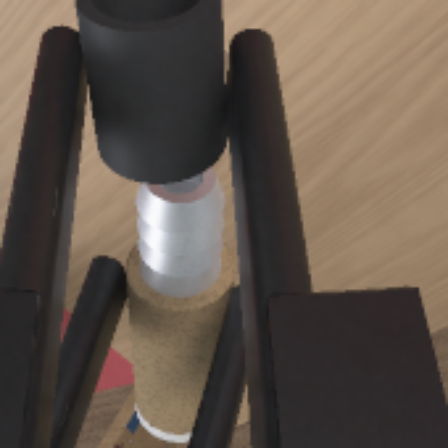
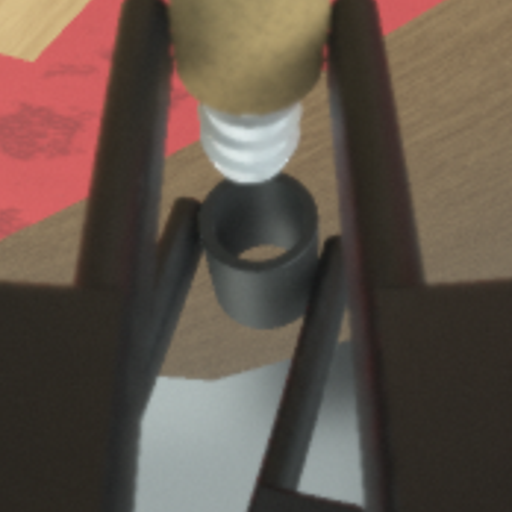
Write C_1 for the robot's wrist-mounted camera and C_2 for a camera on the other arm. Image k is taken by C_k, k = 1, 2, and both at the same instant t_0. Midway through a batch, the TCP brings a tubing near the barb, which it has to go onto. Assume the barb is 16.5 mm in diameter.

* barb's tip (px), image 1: [180, 177]
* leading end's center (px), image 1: [162, 139]
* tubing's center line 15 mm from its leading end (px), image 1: [155, 68]
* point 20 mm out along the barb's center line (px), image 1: [180, 94]
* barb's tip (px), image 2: [249, 150]
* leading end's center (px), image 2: [258, 218]
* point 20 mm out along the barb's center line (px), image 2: [249, 205]
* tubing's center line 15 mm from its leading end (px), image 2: [262, 252]
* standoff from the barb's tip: 14.5 mm
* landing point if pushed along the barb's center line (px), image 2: [258, 178]
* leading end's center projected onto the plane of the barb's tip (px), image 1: [163, 197]

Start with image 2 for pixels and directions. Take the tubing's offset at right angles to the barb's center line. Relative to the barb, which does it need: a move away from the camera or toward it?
away

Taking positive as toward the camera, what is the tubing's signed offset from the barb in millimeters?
+5.6 mm

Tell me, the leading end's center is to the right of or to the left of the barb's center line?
right

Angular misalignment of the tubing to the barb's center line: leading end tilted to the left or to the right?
left

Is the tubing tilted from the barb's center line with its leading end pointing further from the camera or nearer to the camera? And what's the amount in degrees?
0.6° nearer

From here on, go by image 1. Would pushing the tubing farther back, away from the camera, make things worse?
No

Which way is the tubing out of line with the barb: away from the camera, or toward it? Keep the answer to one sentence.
It is out of line toward the camera.
